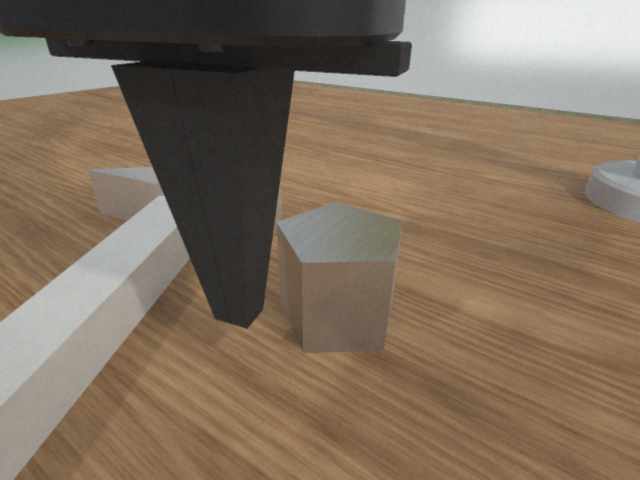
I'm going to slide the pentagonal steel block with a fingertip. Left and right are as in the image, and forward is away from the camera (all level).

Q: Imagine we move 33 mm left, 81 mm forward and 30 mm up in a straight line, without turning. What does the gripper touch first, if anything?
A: Nothing
